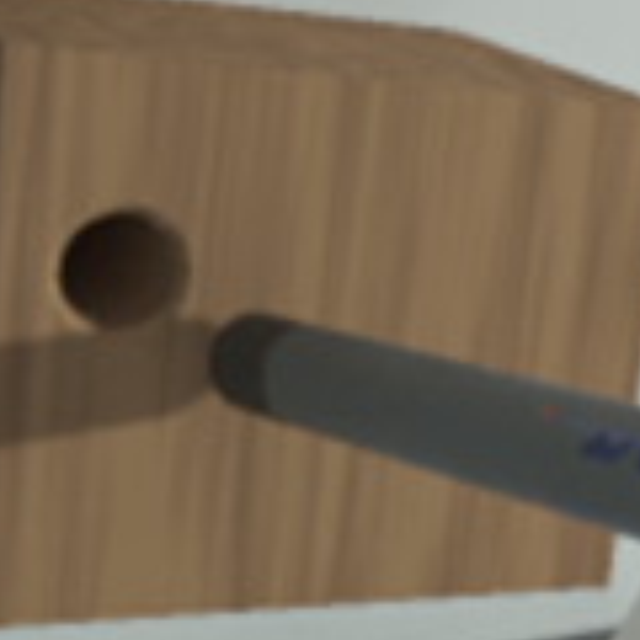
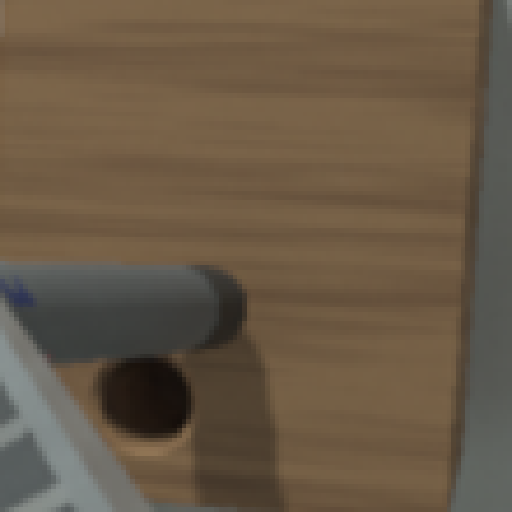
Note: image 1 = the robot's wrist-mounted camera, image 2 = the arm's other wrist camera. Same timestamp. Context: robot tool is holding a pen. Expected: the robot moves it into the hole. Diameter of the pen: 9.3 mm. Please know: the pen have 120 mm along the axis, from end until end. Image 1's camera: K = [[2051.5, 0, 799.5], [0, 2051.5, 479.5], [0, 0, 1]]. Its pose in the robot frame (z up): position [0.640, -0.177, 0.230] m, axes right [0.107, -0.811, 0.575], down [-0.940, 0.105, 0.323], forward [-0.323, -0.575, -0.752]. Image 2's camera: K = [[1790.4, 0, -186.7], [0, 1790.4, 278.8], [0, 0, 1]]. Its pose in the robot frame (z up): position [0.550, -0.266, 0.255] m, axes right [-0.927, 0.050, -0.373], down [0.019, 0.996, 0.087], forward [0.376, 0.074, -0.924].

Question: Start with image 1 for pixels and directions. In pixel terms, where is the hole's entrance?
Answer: (121, 273)
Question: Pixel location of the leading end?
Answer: (249, 360)
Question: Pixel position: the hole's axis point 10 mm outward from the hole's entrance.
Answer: (160, 302)
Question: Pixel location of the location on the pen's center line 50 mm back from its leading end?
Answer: (556, 448)
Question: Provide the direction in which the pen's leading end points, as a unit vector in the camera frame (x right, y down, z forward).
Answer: [-0.65, -0.17, 0.74]
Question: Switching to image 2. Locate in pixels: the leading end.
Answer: (209, 307)
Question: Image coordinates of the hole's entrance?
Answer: (144, 402)
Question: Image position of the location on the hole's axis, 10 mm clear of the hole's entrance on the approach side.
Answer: (125, 415)
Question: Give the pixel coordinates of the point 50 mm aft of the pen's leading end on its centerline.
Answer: (29, 315)
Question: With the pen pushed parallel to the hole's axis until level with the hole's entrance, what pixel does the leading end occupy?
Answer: (212, 305)
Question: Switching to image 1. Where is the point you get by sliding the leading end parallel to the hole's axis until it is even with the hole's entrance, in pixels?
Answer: (240, 353)
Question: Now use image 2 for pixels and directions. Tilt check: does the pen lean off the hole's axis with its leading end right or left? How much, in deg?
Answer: Right, 9°
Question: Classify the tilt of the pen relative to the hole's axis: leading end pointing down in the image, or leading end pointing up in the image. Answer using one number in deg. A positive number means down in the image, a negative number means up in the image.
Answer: 5
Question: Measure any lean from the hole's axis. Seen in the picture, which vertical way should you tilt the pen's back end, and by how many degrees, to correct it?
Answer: Down, 5°
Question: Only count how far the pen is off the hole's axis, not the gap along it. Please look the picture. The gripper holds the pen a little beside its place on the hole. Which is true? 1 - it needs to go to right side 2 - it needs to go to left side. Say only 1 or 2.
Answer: 2
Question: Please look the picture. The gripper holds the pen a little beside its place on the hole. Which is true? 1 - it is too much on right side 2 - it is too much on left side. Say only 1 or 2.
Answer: 1
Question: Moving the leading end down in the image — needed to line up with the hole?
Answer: Yes
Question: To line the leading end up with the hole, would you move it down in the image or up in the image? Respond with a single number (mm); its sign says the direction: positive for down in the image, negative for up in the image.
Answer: 11.5
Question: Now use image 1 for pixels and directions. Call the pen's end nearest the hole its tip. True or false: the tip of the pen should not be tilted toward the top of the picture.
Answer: False
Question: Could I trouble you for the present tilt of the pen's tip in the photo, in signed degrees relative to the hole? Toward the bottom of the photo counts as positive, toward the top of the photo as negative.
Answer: +8°
